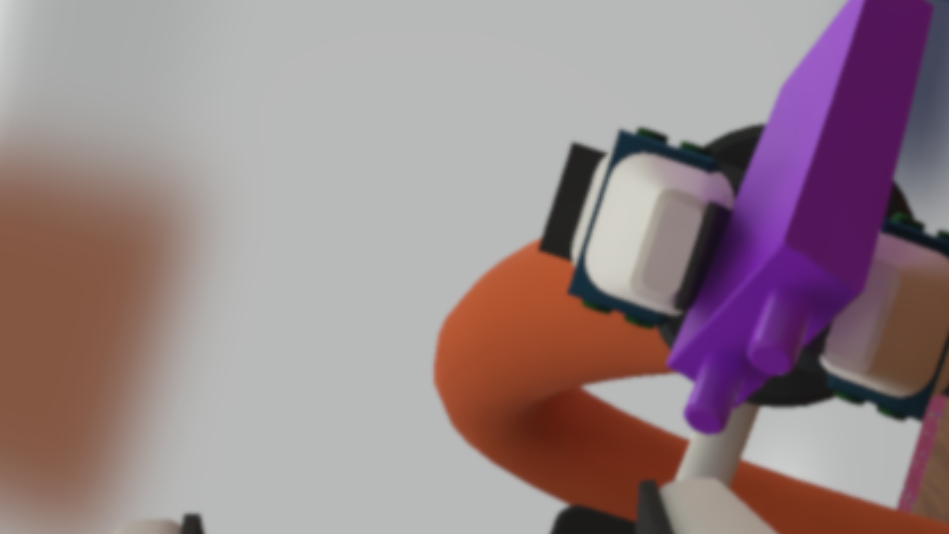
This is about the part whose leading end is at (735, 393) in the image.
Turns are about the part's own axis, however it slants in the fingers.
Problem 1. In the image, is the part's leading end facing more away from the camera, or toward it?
Toward

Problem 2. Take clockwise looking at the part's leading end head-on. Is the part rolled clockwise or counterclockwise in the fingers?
Clockwise

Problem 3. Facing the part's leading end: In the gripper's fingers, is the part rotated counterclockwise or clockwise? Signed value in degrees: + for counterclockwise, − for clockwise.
-19.0

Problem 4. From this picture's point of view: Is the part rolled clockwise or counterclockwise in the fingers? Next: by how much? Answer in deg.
Clockwise, 19.0°

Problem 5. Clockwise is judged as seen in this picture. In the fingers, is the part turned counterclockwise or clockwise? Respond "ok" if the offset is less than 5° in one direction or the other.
Clockwise
